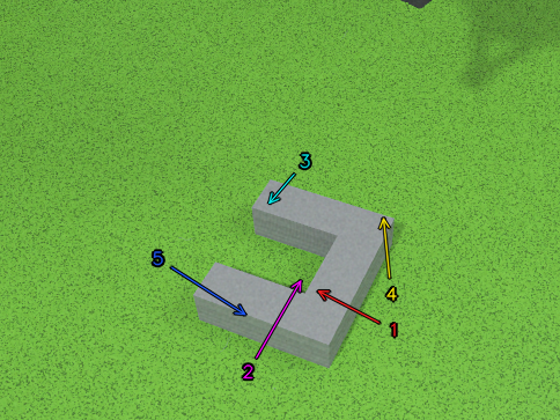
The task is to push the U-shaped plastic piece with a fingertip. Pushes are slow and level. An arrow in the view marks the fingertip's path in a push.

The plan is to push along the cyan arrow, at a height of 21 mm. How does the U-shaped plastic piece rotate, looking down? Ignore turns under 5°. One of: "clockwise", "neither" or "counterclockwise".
counterclockwise
